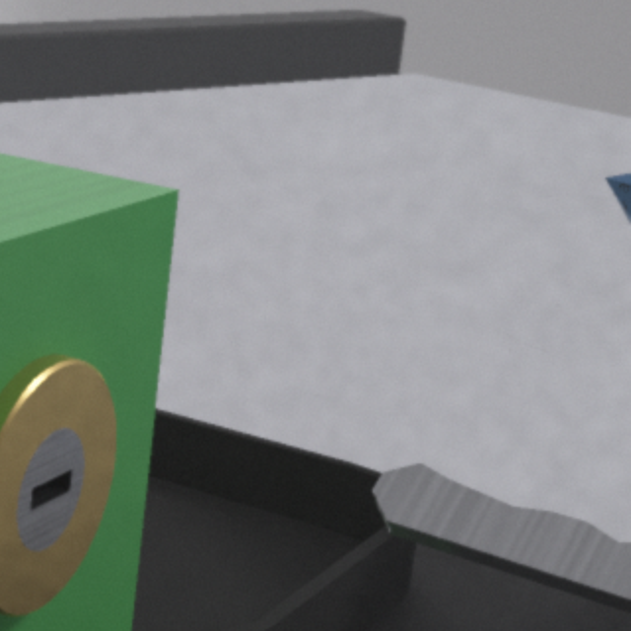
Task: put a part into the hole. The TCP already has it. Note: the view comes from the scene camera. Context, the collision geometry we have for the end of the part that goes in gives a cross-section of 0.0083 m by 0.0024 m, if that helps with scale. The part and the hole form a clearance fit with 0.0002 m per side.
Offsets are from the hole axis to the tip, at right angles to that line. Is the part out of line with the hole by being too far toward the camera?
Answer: No
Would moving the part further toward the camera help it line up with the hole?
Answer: Yes
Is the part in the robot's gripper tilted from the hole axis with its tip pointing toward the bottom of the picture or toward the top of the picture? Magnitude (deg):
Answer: up, 1°
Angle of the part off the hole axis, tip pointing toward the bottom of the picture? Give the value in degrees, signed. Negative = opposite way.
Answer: -1
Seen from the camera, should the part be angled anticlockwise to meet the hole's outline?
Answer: No
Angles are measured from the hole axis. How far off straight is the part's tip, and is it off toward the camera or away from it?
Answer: 3°, away from the camera
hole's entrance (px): (51, 489)
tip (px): (379, 488)
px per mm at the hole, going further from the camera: 4.2
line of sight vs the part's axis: 68°
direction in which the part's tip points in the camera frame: [-0.75, -0.21, 0.63]
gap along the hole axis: 35.0 mm
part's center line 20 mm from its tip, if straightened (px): (577, 544)
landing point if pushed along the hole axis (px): (84, 403)
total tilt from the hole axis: 4°
